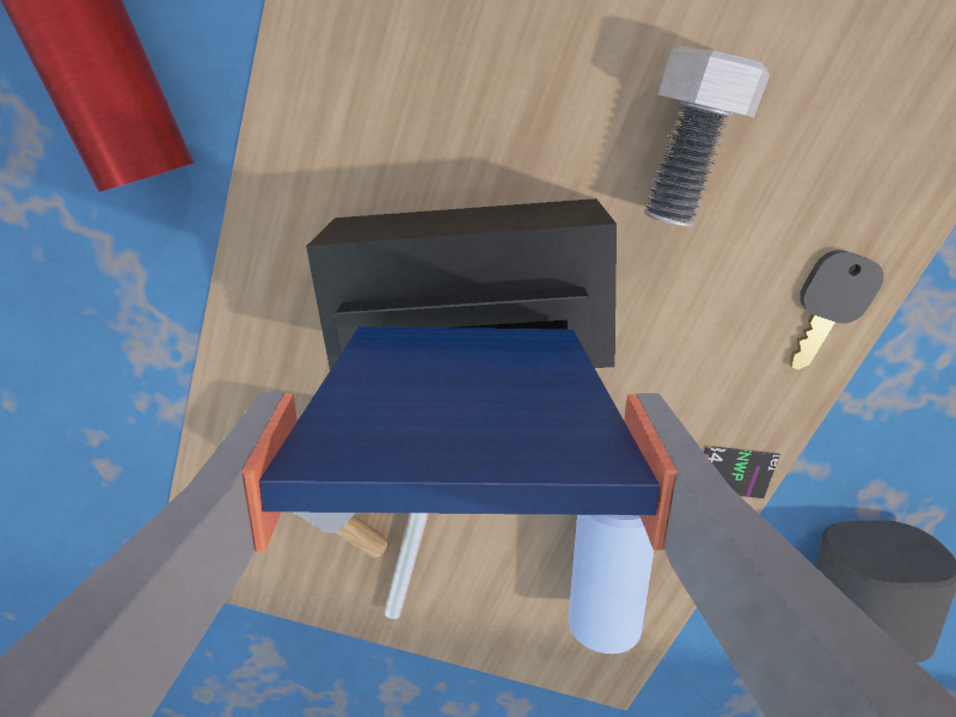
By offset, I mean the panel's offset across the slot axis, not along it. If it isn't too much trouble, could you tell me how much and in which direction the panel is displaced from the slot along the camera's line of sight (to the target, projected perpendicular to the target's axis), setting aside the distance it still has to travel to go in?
2.5 mm toward the camera
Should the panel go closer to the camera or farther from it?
Farther
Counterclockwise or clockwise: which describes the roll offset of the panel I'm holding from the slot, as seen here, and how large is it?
Clockwise, 5°.
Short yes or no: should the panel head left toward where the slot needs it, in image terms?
Yes
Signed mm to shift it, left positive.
0.8 mm
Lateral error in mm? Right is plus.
0.8 mm
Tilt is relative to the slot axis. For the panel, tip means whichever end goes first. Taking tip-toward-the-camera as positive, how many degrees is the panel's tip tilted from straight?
-7 degrees
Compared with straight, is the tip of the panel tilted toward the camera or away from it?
The tip is tilted 7° away from the camera.
